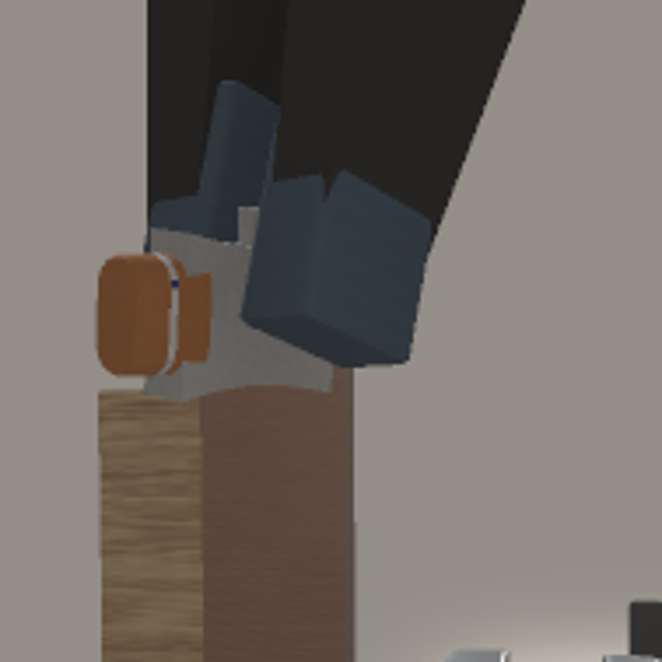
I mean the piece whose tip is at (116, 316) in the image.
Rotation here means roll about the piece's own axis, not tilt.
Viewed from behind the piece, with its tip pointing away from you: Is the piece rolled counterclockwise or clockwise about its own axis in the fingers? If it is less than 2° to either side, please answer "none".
Counterclockwise
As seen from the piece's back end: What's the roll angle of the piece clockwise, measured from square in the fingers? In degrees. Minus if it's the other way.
-11.0
